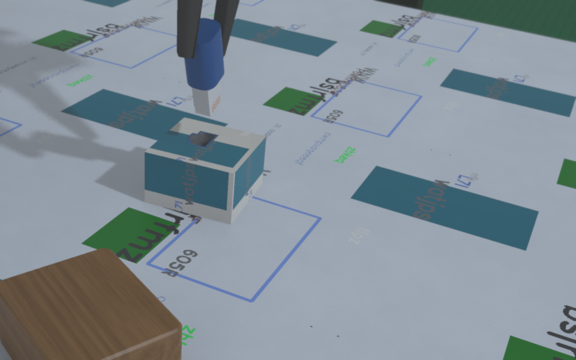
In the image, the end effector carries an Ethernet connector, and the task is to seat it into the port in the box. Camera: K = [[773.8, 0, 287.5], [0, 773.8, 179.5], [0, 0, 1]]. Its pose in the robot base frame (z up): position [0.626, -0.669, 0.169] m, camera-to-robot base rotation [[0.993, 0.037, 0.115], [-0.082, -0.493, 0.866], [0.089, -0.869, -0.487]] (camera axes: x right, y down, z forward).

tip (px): (208, 106)
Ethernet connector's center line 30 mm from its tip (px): (202, 47)
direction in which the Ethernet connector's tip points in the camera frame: [0.00, 0.68, 0.74]
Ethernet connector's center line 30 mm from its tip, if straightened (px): (212, 35)
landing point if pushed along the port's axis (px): (207, 140)

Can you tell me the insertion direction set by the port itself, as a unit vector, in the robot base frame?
[0.00, 0.00, -1.00]

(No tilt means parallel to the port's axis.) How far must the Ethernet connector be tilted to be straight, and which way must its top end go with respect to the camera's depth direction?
18 degrees, top end away from the camera

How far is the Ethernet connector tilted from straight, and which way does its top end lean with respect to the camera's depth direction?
18 degrees, top end toward the camera

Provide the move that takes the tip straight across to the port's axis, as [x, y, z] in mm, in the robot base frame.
[-1.8, 0.8, 0.0]

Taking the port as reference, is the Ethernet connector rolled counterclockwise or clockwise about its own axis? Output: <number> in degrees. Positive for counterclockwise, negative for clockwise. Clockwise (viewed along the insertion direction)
-2

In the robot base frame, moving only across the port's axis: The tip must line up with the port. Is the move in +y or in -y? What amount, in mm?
+y, 0.8 mm

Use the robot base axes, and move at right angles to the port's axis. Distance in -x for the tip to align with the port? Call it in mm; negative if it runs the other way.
1.8
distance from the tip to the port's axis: 2.0 mm
